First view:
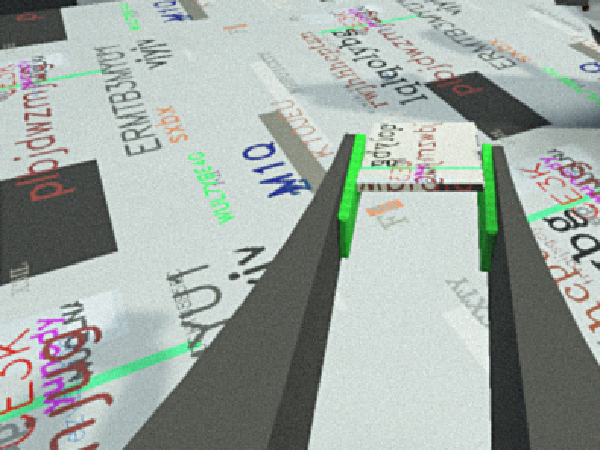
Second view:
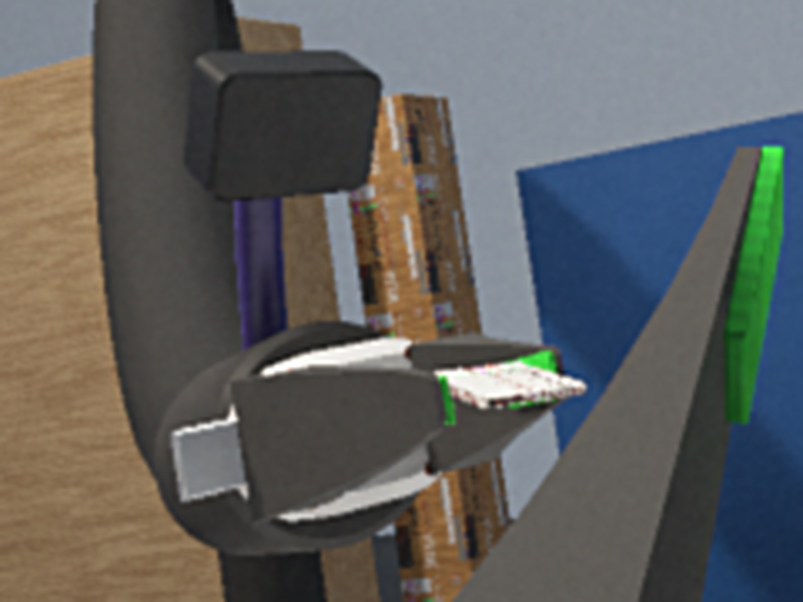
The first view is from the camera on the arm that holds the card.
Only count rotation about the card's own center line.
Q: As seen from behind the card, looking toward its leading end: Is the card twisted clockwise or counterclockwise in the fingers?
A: Counterclockwise

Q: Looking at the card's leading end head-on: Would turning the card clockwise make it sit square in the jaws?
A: No

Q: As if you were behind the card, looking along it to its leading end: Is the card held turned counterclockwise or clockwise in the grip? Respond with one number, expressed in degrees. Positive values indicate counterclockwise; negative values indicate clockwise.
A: +5

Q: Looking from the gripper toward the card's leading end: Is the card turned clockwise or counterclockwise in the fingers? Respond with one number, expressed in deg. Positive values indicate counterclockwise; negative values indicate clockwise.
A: +5

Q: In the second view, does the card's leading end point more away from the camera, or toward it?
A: Toward

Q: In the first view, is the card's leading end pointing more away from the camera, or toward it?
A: Away
